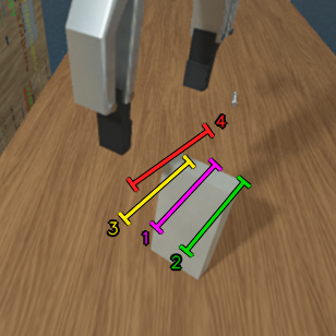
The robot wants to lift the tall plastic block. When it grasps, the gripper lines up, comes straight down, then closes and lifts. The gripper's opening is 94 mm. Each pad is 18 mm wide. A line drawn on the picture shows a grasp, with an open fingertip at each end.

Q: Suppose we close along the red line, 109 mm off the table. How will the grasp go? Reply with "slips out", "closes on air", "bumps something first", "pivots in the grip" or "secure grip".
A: closes on air
